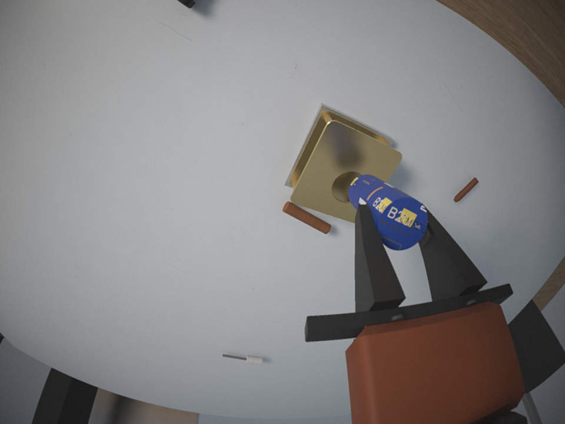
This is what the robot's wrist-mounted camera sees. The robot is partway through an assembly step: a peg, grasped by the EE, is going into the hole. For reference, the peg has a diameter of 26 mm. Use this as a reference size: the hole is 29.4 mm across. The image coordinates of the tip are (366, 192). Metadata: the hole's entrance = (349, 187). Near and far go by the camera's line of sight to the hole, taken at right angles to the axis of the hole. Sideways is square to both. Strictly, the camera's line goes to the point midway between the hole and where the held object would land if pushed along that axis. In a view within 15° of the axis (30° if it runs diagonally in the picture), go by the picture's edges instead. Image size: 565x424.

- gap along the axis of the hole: 24.5 mm
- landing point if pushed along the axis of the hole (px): (357, 175)
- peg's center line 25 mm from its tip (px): (377, 202)

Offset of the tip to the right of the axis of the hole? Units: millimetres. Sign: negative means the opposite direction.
9.6

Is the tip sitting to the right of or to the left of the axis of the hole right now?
right
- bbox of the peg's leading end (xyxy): [348, 174, 383, 210]
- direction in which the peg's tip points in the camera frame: [0.05, -0.30, 0.95]

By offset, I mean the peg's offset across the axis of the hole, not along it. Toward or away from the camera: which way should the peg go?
Away from the camera

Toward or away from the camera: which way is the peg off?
Toward the camera
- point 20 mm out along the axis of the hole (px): (355, 202)

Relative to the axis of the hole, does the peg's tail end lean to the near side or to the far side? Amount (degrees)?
19° to the near side

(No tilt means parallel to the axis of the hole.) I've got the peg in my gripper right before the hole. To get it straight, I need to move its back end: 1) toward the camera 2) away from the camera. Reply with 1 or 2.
2
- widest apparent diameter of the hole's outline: 37 px
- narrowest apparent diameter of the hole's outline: 30 px
